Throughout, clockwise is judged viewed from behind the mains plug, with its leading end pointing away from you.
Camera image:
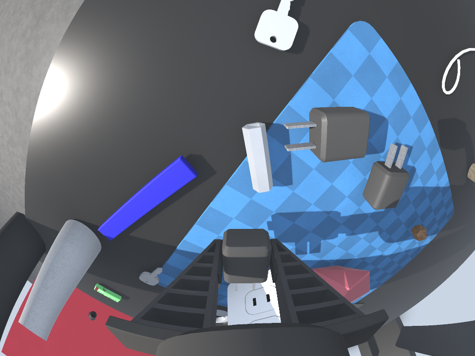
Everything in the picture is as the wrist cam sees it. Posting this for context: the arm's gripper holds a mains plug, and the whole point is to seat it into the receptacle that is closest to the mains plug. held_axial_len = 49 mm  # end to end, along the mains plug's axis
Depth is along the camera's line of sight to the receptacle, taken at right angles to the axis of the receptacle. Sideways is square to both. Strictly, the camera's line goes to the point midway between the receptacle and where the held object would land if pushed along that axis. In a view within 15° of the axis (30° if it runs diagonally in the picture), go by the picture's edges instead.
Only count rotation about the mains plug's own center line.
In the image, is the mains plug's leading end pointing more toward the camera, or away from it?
away
